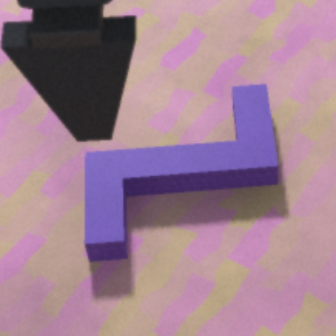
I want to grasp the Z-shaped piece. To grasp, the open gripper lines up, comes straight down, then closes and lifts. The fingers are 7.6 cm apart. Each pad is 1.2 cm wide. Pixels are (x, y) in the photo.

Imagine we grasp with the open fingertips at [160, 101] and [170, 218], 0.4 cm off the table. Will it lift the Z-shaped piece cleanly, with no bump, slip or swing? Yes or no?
Yes
